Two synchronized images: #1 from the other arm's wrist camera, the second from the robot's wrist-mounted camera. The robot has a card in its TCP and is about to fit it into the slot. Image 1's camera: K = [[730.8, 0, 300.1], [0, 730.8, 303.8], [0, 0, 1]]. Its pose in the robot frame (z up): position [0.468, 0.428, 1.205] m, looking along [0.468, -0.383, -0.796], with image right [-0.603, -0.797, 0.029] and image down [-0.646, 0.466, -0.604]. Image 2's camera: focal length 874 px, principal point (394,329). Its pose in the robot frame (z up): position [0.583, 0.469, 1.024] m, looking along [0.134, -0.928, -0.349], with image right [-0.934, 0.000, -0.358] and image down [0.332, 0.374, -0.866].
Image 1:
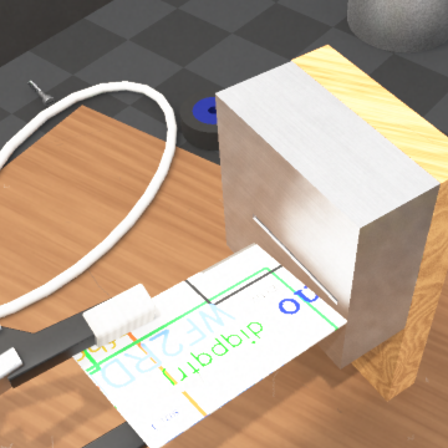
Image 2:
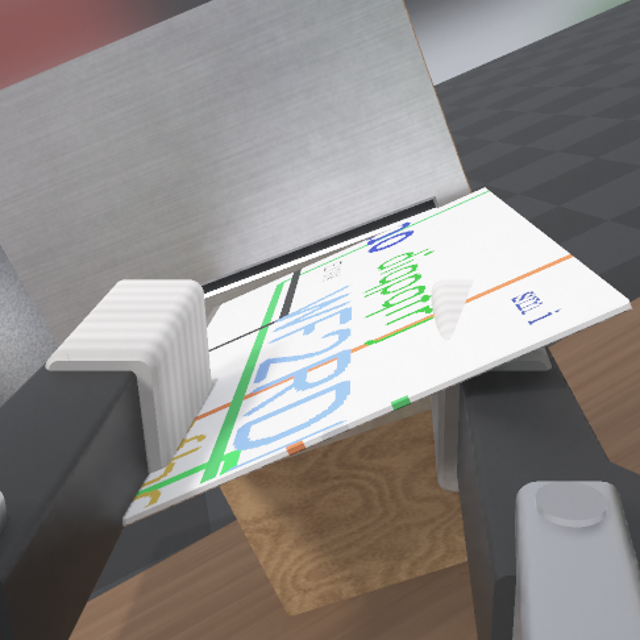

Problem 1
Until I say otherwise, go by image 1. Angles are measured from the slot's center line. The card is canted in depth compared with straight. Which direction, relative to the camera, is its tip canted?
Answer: Away from the camera

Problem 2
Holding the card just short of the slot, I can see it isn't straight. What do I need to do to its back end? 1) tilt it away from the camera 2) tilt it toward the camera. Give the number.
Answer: 1

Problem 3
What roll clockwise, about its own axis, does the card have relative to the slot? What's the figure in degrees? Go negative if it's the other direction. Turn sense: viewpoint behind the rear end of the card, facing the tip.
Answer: -3

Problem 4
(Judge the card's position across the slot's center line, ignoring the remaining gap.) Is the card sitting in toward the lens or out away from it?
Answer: in

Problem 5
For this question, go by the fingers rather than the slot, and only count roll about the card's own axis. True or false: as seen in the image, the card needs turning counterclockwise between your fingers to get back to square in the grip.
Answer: False

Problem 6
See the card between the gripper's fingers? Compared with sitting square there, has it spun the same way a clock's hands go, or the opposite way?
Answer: It has spun the opposite way to a clock's hands, by 24°.

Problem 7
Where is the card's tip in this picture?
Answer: (298,280)

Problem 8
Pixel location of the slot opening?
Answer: (293,257)

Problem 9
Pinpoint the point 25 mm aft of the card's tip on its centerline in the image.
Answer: (249,310)

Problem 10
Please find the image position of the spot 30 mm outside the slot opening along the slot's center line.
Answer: (230,291)

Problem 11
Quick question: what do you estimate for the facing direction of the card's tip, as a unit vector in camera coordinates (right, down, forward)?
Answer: [0.74, -0.46, 0.49]

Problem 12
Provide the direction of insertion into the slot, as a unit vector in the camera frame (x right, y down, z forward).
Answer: [0.80, -0.47, 0.38]

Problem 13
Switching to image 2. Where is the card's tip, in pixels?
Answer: (349,250)

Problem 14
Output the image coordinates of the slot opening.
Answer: (297,255)

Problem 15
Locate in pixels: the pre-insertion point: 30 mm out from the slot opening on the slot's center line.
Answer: (278,311)

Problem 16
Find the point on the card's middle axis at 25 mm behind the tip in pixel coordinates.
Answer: (348,279)

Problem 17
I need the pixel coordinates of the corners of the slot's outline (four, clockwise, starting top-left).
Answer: (168,299), (429,201), (432,209), (172,307)

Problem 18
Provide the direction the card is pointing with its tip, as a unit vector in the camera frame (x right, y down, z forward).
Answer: [-0.04, -0.27, 0.96]

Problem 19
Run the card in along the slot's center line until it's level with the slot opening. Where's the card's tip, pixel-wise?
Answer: (350,242)

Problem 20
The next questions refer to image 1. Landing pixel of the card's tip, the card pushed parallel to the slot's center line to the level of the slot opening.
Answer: (308,275)
